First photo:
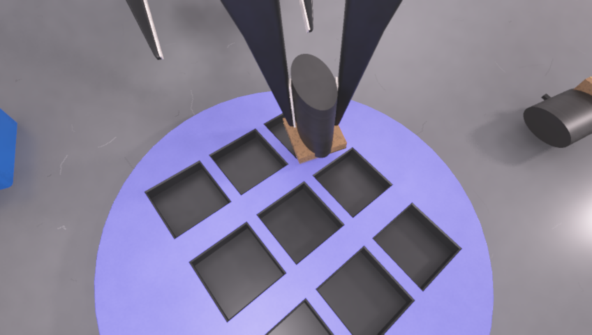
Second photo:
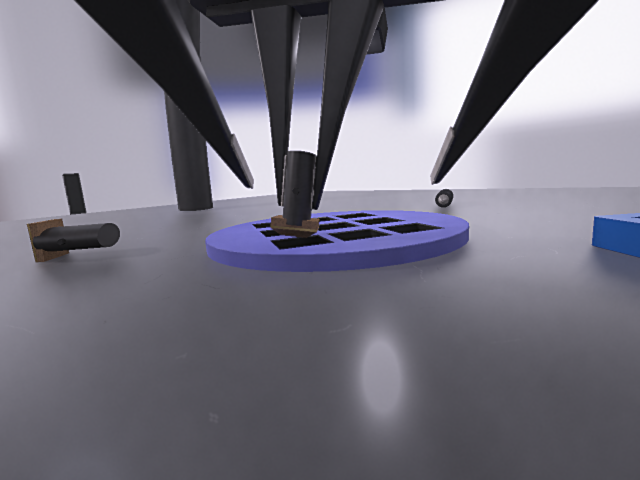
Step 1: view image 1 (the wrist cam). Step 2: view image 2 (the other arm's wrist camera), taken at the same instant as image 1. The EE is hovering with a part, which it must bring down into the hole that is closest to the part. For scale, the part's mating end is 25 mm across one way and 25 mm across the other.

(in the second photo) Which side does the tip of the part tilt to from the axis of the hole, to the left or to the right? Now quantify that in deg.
Left, 9 degrees

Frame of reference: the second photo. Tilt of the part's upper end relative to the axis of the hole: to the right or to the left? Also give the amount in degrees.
Right, 9 degrees

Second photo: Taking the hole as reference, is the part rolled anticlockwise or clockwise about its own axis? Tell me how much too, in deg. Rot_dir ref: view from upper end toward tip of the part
Clockwise, 20 degrees

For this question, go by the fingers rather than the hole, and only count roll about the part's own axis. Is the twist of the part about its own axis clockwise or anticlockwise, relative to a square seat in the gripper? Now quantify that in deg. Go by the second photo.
Anticlockwise, 20 degrees

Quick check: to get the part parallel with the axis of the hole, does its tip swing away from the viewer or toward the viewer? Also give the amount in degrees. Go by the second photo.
Away, 3 degrees

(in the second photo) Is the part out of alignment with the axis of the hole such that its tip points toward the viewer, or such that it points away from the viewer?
Toward

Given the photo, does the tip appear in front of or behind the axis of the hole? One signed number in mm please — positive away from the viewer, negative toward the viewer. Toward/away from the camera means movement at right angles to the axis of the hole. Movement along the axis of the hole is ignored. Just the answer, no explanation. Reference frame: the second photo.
11.5

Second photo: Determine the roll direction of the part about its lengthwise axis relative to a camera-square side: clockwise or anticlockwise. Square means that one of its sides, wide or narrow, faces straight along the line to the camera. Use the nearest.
Clockwise
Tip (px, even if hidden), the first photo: [314, 140]
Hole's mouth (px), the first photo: [300, 128]
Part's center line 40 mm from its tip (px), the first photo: [313, 89]
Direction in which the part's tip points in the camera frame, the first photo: [0.06, 0.41, 0.91]
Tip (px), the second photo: [295, 235]
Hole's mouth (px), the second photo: [300, 241]
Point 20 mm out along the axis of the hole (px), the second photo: [297, 204]
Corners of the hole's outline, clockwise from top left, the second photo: [270, 240], [317, 234], [333, 242], [280, 249]
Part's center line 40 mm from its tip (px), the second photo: [301, 164]
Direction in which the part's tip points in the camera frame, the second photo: [-0.09, 0.99, 0.13]
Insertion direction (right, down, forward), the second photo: [0.07, 0.98, 0.19]
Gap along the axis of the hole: 1.7 mm
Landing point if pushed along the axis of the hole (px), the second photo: [295, 238]
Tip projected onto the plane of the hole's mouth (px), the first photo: [313, 142]

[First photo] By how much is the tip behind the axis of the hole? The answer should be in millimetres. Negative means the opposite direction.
-8.1

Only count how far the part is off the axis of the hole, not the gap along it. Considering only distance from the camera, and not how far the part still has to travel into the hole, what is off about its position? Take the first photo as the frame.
It is too close to the camera
